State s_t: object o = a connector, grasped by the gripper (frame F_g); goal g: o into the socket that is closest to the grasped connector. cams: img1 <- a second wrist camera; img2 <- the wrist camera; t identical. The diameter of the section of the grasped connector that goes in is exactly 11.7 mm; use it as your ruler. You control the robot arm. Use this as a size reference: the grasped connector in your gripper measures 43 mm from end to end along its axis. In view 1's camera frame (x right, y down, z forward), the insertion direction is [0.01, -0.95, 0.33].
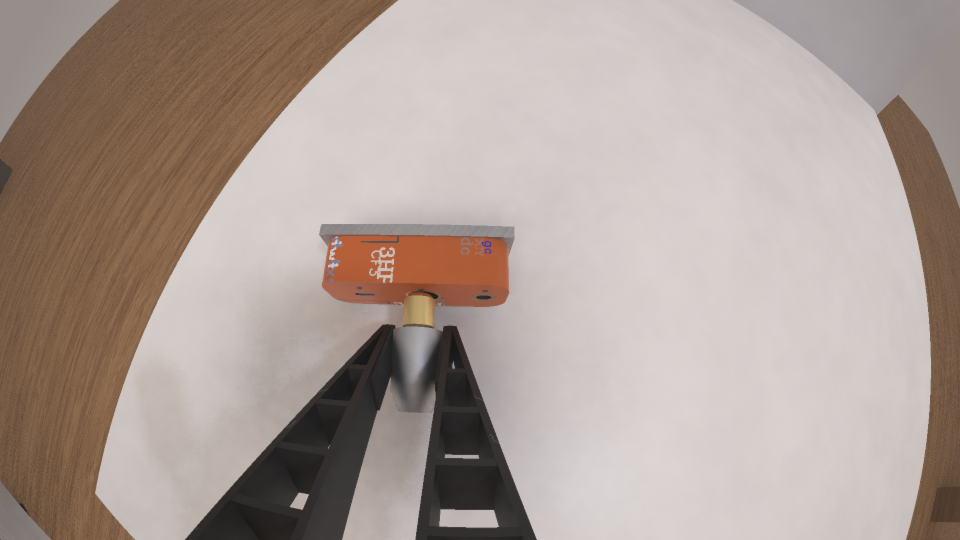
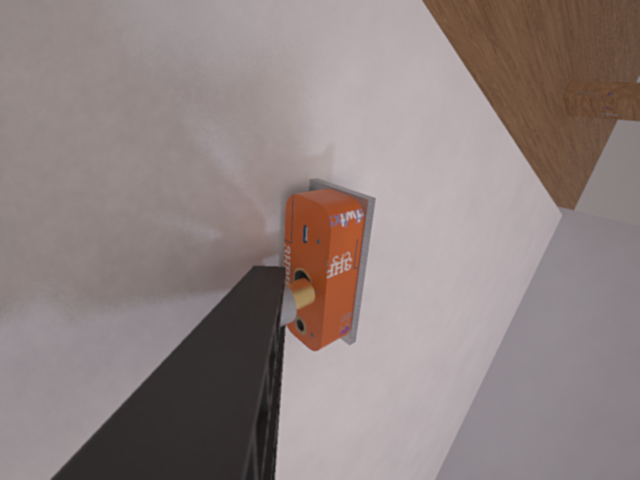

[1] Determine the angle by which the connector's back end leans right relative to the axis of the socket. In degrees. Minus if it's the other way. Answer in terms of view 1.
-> 0
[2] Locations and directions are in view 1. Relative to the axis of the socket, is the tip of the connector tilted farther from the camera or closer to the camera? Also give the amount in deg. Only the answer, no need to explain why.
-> 0°
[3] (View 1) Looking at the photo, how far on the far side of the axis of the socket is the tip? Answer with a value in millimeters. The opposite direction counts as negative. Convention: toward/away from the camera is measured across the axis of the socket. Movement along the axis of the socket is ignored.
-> -7.0
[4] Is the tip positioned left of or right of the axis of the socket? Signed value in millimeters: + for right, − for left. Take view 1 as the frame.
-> -1.3
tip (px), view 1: [419, 295]
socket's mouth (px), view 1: [423, 296]
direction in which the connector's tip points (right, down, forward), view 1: [0.01, -0.95, 0.33]
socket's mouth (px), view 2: [302, 282]
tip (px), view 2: [309, 290]
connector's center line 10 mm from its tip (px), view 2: [290, 297]
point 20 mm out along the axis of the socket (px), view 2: [265, 297]
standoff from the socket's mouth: 2.0 mm
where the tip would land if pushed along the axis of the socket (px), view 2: [312, 288]
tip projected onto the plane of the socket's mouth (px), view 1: [420, 290]
